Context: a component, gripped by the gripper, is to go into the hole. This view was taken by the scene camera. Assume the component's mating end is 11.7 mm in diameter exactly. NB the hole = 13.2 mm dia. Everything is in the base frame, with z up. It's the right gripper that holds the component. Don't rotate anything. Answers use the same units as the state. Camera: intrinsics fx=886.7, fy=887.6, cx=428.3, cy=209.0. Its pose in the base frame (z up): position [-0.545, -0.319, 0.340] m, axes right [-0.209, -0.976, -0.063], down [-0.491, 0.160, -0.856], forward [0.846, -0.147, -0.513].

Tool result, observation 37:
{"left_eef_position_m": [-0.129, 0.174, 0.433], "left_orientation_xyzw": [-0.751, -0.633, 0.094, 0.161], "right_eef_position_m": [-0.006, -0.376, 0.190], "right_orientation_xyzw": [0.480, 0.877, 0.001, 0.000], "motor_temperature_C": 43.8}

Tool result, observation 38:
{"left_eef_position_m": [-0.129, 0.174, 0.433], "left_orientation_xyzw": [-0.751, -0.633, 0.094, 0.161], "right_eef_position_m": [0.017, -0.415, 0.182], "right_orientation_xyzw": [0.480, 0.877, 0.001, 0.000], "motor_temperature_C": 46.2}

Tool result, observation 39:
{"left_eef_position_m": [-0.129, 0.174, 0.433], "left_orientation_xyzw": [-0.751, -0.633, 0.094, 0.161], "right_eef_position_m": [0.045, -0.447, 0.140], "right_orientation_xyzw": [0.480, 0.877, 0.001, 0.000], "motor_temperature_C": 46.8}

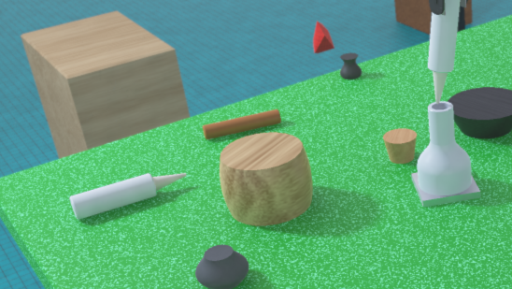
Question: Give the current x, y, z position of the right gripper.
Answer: [0.045, -0.447, 0.140]
